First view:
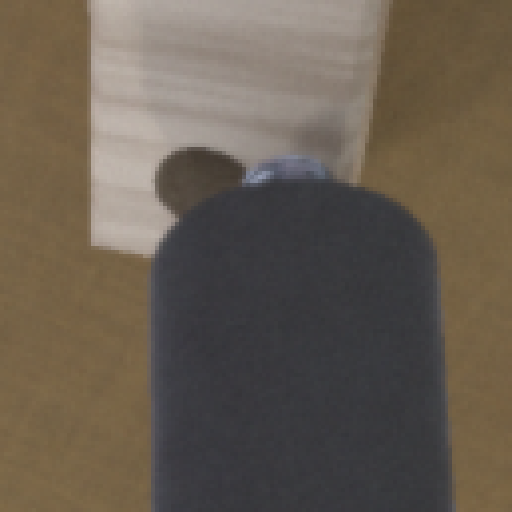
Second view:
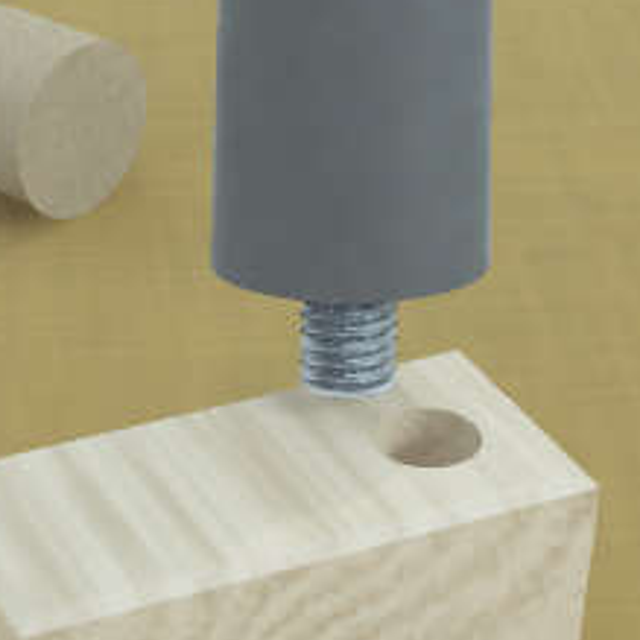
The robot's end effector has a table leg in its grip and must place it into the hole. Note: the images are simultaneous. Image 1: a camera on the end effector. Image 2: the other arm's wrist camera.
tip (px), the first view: (289, 186)
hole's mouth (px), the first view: (205, 189)
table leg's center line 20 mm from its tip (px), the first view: (295, 339)
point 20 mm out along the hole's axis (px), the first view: (161, 322)
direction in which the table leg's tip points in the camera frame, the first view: [0.03, -0.80, 0.60]
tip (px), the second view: (347, 383)
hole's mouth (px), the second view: (426, 437)
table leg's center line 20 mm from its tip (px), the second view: (351, 188)
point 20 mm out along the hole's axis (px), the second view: (441, 258)
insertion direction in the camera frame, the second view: [0.00, 0.78, 0.63]
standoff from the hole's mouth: 2 mm
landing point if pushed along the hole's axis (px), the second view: (346, 402)
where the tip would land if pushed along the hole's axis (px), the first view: (292, 172)
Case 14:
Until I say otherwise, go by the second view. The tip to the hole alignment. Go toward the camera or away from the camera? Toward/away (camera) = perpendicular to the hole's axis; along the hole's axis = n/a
toward
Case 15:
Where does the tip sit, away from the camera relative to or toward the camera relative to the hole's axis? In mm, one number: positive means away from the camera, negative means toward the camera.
5
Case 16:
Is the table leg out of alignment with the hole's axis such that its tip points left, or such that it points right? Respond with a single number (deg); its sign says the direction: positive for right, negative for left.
3
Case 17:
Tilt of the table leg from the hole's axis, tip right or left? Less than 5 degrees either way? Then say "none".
none
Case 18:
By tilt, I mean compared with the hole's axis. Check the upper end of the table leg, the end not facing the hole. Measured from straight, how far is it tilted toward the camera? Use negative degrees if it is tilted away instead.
-12°
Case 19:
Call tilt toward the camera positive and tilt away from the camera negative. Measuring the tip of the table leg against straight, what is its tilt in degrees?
+12°
